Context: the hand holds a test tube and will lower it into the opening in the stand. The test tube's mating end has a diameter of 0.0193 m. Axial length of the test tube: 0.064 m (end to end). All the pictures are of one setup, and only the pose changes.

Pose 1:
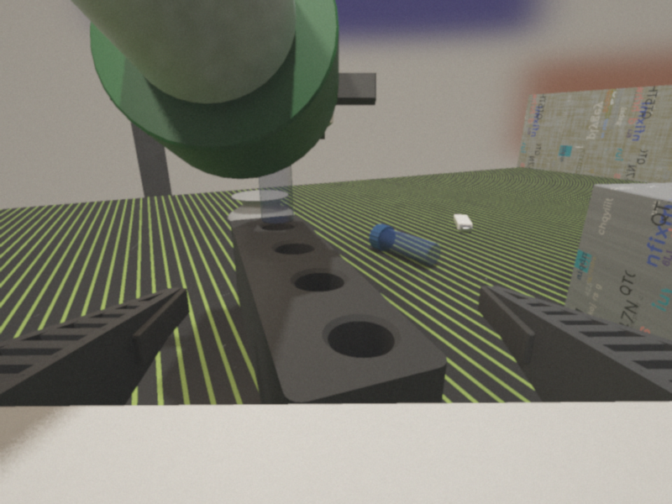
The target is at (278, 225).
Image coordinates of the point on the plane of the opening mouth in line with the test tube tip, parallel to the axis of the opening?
(278, 225)

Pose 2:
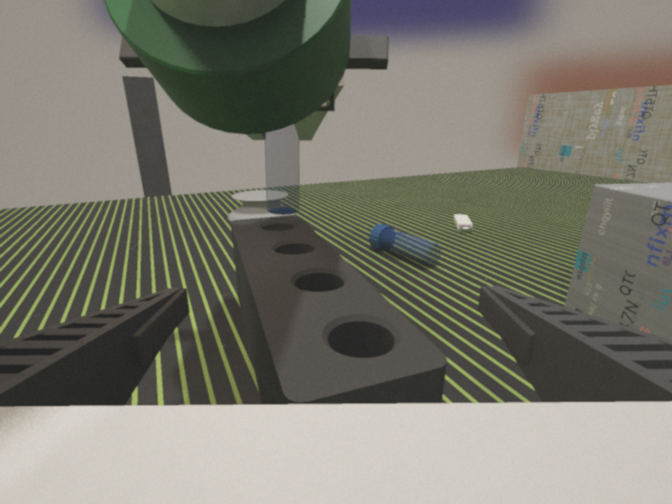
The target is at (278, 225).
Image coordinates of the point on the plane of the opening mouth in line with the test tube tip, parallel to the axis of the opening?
(283, 225)

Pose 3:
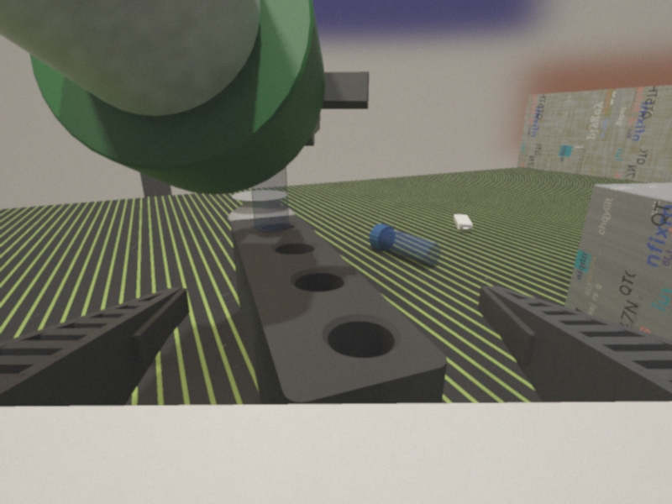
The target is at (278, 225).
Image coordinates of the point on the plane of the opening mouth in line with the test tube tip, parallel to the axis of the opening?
(272, 232)

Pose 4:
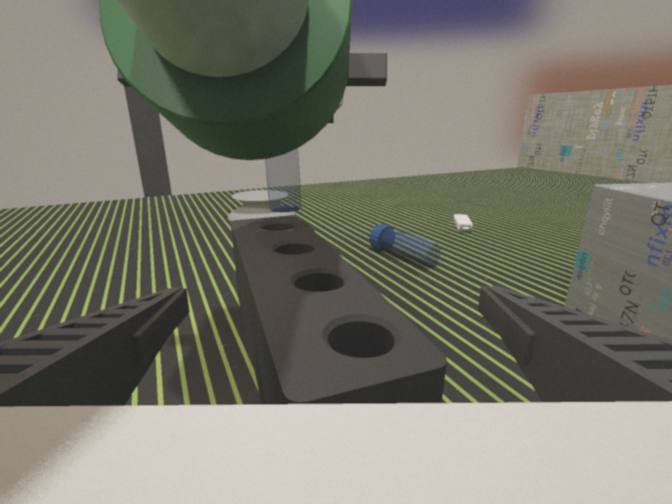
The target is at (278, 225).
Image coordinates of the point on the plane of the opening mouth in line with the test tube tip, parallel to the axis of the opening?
(286, 225)

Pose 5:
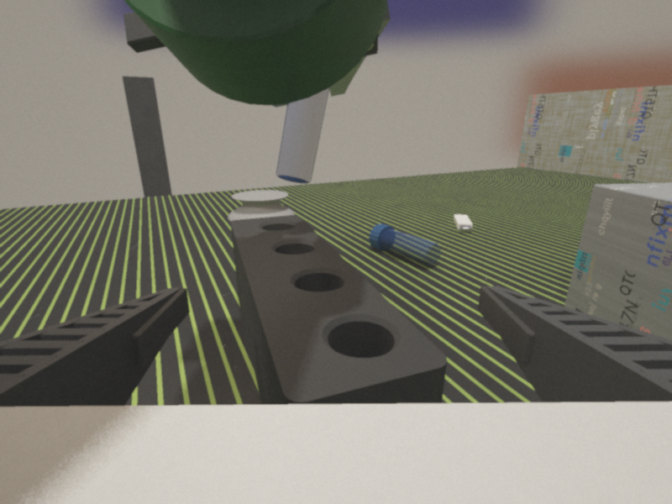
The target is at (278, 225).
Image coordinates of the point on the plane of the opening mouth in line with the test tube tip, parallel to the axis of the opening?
(295, 232)

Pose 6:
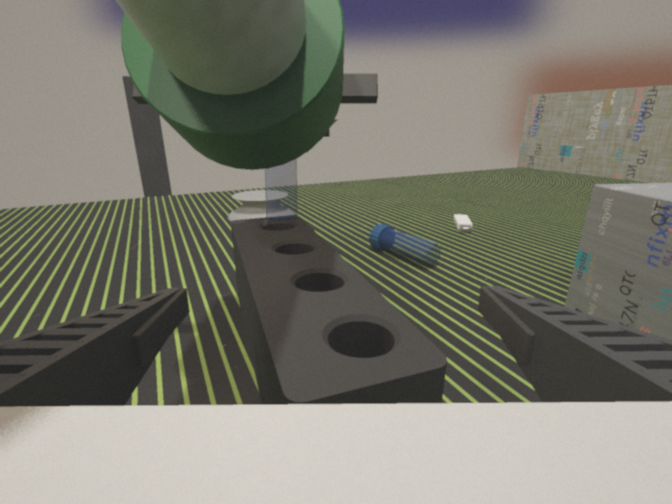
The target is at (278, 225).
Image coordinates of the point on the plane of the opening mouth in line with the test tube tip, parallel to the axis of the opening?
(282, 223)

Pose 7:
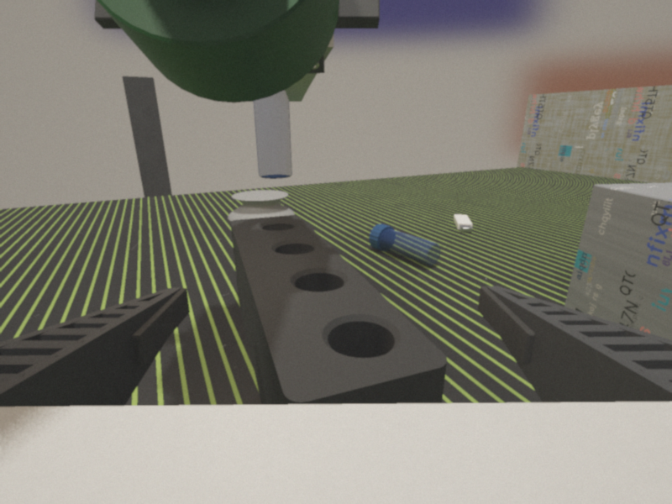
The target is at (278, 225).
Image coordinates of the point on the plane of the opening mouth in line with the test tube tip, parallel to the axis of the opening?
(278, 225)

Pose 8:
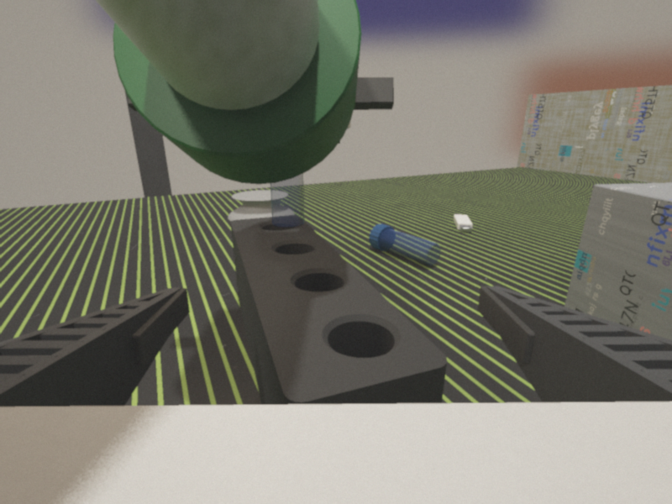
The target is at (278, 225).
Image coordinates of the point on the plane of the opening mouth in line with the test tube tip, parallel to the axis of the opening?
(288, 225)
